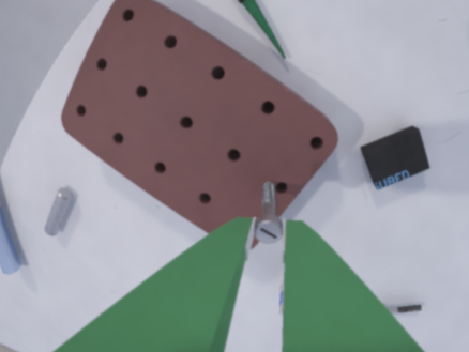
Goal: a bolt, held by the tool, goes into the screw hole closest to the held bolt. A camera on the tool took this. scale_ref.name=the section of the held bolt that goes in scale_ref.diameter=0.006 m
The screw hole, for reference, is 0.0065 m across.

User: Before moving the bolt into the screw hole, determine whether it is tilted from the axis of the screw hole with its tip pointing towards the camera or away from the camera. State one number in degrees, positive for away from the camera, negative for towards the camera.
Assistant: -4.6

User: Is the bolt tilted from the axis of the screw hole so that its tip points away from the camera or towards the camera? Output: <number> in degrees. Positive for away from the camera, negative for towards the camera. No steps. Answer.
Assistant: -4.6

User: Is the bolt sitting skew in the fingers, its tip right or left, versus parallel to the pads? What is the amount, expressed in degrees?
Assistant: left, 3.7°

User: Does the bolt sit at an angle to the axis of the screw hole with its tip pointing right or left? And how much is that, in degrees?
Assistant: left, 4.1°

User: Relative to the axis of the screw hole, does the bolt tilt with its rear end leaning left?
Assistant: no

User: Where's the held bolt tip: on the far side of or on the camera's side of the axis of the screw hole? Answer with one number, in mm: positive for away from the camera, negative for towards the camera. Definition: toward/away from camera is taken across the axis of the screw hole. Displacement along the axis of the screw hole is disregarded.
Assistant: 0
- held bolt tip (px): [268, 186]
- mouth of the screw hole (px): [281, 188]
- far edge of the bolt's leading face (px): [268, 191]
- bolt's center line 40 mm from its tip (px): [268, 231]
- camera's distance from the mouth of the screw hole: 16.2 cm
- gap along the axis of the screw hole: 2 mm
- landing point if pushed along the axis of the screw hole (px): [269, 185]
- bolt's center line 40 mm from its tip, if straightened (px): [262, 224]
